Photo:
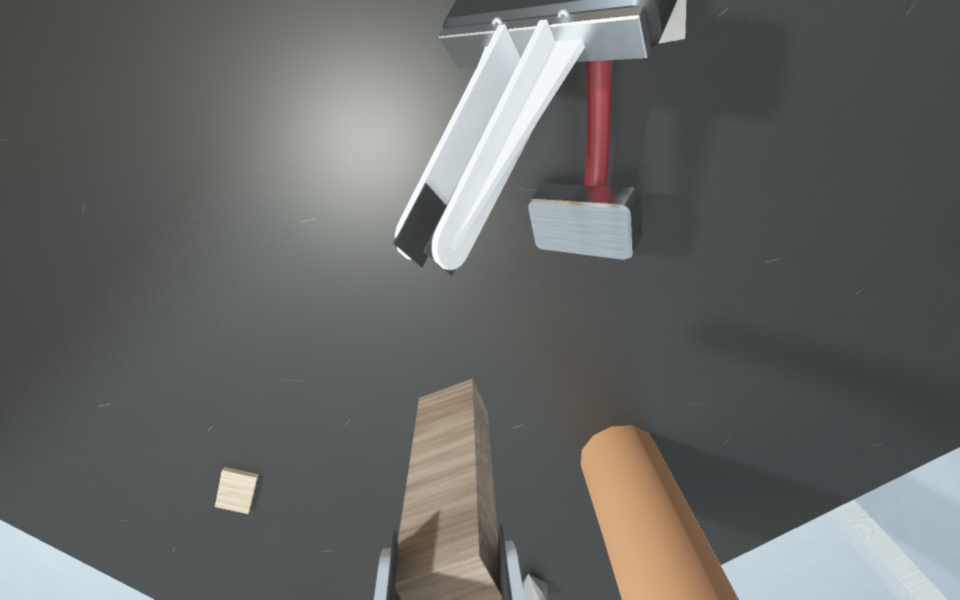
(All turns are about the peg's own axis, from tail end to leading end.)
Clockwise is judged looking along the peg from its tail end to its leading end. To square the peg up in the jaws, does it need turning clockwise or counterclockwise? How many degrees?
22 degrees clockwise
